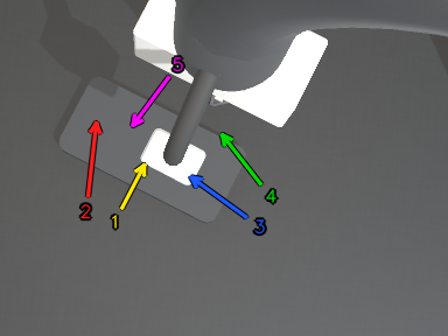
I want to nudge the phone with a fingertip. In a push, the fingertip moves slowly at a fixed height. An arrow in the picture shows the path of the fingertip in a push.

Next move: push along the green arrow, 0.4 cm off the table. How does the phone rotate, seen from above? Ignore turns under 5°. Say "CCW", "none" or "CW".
CCW
